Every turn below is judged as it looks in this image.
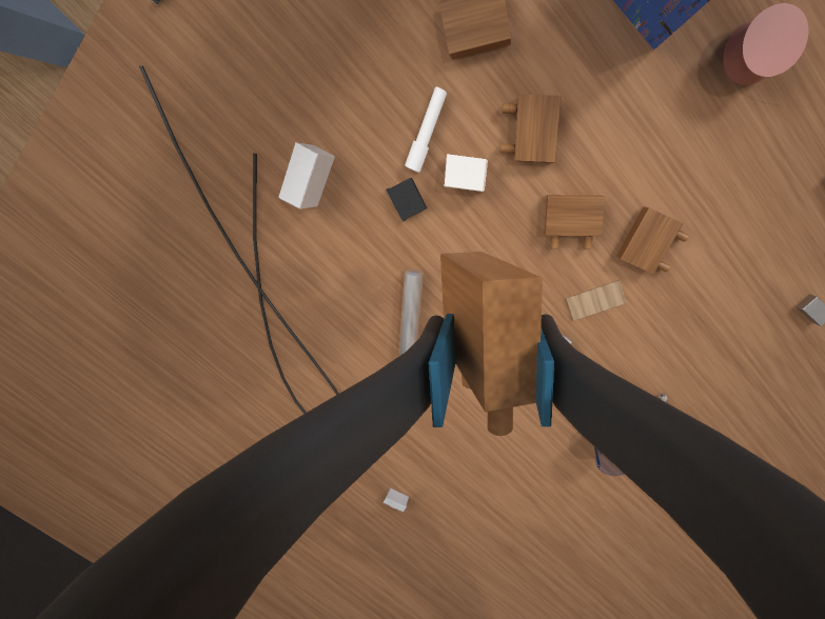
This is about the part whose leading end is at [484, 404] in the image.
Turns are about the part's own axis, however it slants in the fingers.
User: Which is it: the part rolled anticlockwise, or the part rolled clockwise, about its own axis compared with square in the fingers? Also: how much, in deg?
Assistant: 18° anticlockwise
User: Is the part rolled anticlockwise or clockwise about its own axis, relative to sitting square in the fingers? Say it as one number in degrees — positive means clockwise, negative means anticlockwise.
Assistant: -18
